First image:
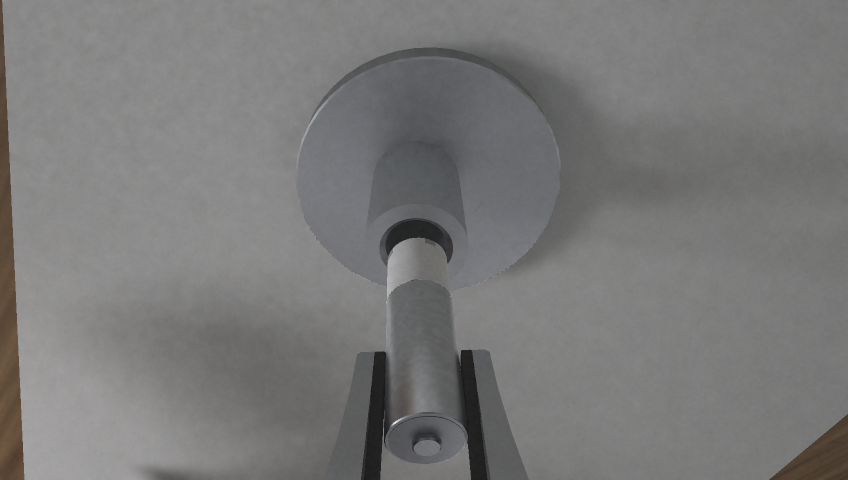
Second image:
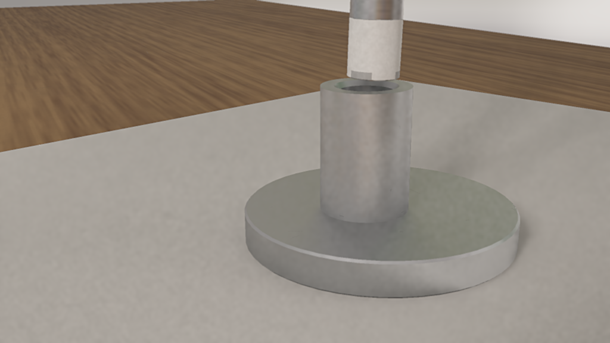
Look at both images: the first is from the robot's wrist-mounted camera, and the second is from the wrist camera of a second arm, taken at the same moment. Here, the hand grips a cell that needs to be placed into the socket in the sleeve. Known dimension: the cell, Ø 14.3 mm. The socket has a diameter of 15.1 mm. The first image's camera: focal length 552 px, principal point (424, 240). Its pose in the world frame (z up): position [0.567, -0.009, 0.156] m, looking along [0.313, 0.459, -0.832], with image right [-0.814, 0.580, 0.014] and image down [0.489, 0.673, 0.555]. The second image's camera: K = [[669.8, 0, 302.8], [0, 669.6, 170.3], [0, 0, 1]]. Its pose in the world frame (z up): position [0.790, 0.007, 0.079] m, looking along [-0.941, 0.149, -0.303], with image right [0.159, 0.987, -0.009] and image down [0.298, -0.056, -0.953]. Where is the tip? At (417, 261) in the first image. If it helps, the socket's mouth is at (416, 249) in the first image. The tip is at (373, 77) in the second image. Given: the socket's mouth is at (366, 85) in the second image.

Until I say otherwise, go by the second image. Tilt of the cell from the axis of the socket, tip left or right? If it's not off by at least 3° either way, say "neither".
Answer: neither

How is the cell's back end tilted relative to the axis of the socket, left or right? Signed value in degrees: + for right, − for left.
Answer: 2

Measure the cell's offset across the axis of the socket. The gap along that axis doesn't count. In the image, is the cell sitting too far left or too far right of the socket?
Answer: Right

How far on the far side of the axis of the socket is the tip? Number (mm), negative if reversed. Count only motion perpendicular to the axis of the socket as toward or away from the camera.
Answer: -0.4
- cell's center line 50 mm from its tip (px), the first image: (426, 441)
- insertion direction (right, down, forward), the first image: [-0.01, -0.55, 0.83]
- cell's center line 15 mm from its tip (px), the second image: (376, 21)
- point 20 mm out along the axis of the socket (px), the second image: (368, 11)
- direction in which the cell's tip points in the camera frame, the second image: [-0.02, 0.96, 0.29]
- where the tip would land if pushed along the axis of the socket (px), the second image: (372, 85)
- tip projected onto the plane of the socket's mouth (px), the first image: (417, 255)

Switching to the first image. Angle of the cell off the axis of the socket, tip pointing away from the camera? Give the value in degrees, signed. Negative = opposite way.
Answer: -1
